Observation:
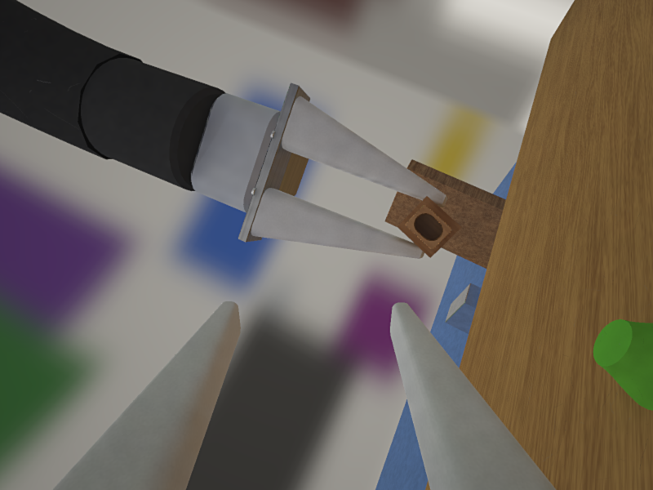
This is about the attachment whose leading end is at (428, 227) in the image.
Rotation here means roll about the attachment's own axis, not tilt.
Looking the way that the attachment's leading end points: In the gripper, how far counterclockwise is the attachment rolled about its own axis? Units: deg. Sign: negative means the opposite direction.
22
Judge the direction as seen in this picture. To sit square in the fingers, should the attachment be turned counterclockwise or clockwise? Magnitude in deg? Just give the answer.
counterclockwise, 22 degrees
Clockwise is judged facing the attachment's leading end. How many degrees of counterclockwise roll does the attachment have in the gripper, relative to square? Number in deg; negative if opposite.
-22
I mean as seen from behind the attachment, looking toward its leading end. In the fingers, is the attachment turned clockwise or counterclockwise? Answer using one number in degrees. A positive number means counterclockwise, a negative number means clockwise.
22
